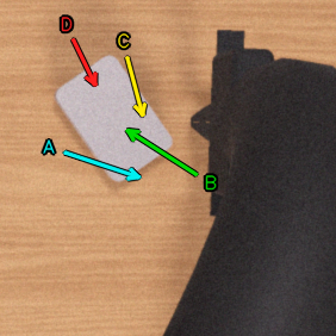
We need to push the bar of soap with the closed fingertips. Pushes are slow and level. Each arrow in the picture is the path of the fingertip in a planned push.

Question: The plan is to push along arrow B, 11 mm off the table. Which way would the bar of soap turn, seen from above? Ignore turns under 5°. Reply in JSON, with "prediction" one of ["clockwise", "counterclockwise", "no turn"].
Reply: {"prediction": "no turn"}
